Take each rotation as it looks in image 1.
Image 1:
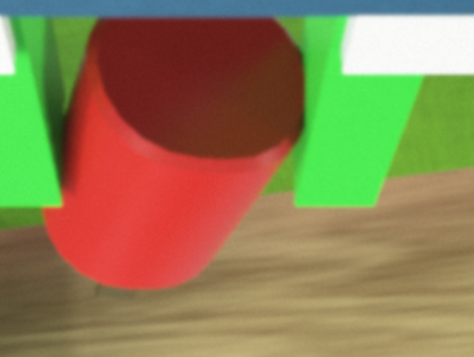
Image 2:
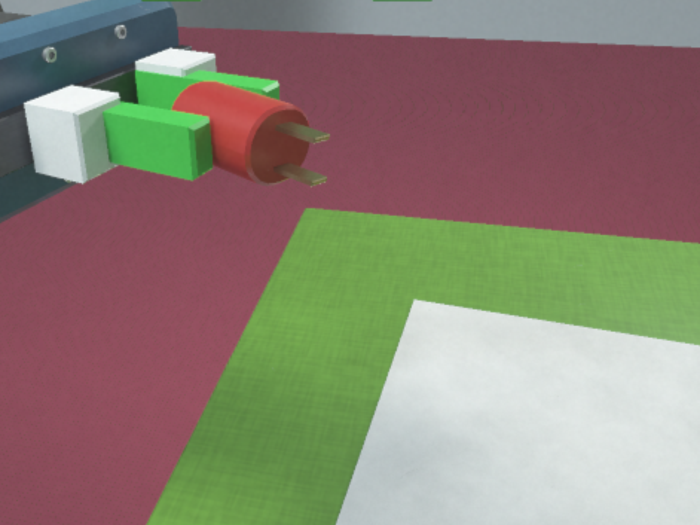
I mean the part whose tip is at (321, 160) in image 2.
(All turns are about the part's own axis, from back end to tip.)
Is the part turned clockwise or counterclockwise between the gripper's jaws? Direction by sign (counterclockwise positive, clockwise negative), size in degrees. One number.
5.0
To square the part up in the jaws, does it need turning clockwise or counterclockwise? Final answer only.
clockwise
